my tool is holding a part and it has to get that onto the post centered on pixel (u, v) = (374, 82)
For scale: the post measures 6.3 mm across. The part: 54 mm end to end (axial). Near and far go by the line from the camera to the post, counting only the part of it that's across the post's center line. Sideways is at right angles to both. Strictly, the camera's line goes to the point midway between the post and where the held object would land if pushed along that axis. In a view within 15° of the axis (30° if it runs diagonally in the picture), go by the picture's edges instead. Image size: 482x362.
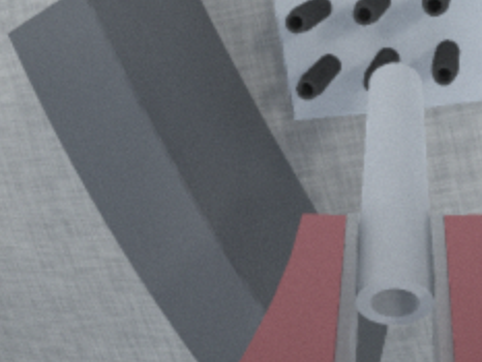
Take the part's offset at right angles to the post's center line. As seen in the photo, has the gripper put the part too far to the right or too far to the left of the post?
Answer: It has put it too far to the right.

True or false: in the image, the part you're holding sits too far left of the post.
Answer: False

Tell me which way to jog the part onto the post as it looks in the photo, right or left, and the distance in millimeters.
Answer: Left, 4.2 millimeters

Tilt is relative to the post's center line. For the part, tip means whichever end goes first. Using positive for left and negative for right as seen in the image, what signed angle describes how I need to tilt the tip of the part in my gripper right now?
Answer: -14°

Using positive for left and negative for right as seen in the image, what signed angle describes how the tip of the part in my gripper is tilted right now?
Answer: 14°

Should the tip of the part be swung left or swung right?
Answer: It should be swung right.

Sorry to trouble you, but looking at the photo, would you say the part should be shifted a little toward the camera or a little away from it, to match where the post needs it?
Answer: away

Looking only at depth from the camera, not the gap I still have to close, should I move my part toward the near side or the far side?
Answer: Toward the far side.

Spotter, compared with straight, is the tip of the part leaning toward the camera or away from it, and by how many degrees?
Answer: Toward the camera, 15°

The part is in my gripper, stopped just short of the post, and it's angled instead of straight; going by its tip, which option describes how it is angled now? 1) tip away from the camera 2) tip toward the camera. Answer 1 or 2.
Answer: 2

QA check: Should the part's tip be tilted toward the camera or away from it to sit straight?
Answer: The tip should be tilted 15° away from the camera.
